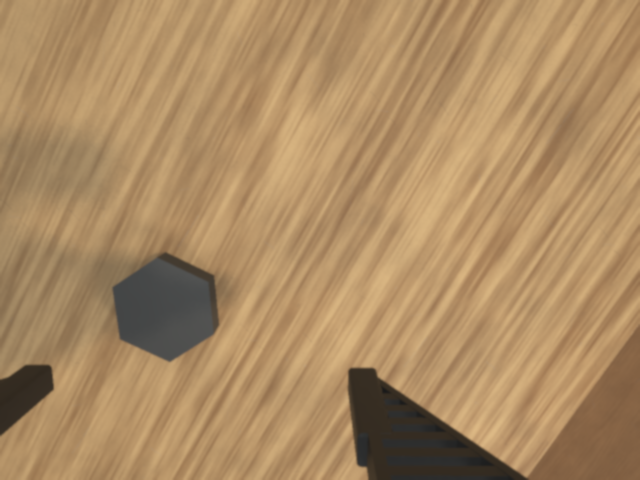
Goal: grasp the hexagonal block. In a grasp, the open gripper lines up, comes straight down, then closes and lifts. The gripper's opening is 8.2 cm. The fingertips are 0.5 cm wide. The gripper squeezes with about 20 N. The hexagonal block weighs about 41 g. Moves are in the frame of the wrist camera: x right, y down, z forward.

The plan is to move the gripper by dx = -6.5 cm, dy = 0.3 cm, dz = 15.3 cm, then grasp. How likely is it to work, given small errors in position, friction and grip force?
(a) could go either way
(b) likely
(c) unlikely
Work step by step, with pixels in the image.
Open fingertips: (98, 306) and (229, 307)
Their height above the table: 0.7 cm
Way in: clear.
The fingers overlap it by 0.8 cm from their tips.
Width at the pads: 5.7 cm
Once gripped, the pads press on it head-on.
Weight: about 41 g
Center of mass: (167, 306), 0.1 cm horizontally from the middle of where it's gripped
The pads can hold that.
Answer: b

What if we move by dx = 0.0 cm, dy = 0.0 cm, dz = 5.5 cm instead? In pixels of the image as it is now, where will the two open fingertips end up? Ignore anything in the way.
(136, 335) and (339, 337)

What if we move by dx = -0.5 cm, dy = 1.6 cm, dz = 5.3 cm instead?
(123, 374) and (327, 376)

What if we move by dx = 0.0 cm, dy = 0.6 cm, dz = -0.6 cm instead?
(41, 405) and (350, 408)

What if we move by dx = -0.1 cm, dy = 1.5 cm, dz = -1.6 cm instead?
(12, 460) and (349, 463)

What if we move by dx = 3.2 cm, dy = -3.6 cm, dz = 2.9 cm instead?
(197, 247) and (434, 249)

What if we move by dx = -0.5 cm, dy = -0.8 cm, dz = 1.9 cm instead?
(73, 335) and (327, 337)

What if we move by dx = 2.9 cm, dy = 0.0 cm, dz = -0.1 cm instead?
(156, 378) and (450, 380)
